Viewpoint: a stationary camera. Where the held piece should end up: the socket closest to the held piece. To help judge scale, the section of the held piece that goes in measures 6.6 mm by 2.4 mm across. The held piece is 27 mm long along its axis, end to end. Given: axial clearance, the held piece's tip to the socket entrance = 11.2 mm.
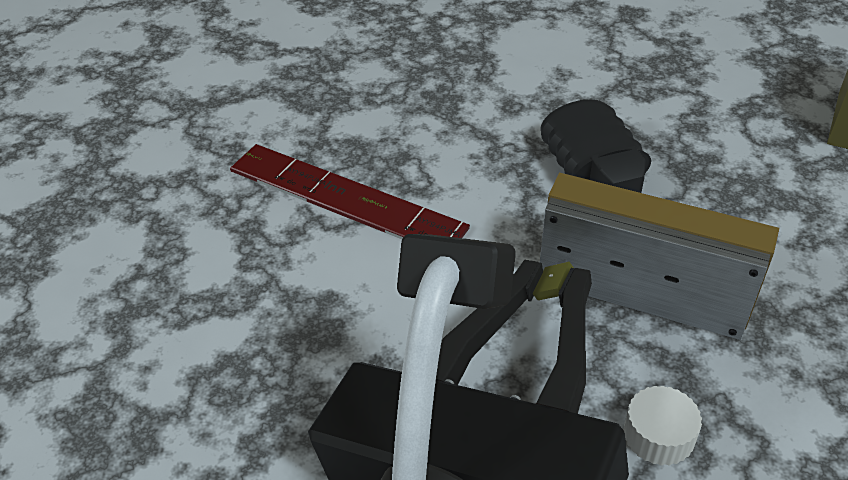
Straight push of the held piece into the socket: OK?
No. Roll the held piece 36.9° clockwise, as seen from its rear end. Move the held piece 1.8 mm to the left and 2.5 mm away from the viewer. Then push it straight in.
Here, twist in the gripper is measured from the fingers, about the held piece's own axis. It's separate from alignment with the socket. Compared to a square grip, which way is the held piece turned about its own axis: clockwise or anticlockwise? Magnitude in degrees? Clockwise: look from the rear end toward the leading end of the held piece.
Unclear from this view: somewhere between 14.0° anticlockwise and 43.0° anticlockwise. A closer look or another angle would help.
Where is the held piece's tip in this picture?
[562, 261]
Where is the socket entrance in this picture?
[564, 249]
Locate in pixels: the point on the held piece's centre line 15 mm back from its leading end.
[554, 279]
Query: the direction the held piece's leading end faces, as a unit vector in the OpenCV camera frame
[0.41, -0.66, 0.63]
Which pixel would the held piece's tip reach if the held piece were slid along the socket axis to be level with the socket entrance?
[568, 247]
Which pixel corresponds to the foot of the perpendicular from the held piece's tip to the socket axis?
[558, 262]
